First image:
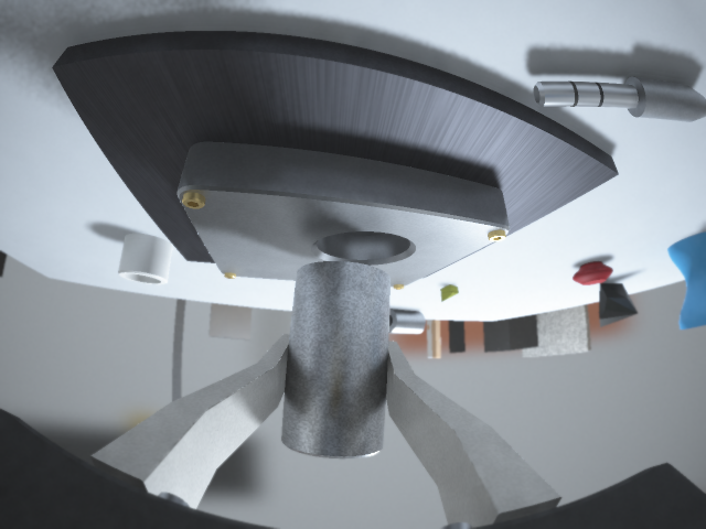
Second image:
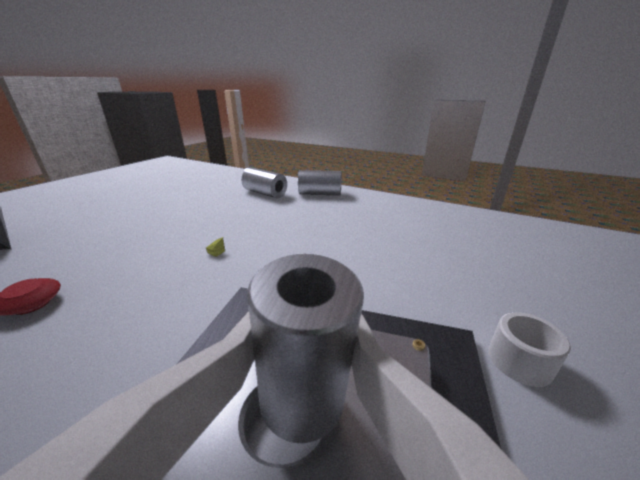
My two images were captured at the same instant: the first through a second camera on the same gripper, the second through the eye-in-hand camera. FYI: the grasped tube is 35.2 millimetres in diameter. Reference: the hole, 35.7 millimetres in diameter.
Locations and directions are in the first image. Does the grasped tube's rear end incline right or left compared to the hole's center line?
Left
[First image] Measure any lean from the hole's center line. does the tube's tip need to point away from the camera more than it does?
no
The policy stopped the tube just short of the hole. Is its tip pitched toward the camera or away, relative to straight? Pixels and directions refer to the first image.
Its tip is pitched away from the camera.
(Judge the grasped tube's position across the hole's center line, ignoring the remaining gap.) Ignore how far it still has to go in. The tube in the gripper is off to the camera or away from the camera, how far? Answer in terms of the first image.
Away from the camera, 2 mm.
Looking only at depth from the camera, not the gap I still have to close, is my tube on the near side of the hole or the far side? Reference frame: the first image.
It's on the far side.
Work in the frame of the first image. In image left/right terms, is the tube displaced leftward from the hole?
Yes
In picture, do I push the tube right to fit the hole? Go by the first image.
Yes
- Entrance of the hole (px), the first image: [363, 251]
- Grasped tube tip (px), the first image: [343, 278]
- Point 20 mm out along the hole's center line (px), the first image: [363, 303]
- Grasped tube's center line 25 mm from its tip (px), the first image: [338, 344]
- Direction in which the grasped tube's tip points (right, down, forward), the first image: [0.06, -0.94, 0.35]
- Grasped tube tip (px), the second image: [302, 395]
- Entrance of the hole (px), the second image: [285, 413]
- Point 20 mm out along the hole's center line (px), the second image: [282, 384]
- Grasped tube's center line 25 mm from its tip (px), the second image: [303, 359]
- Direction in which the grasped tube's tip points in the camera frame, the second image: [-0.05, 0.84, 0.55]
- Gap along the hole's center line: 10 mm
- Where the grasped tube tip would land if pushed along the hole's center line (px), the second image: [302, 409]
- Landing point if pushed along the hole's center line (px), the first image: [343, 252]
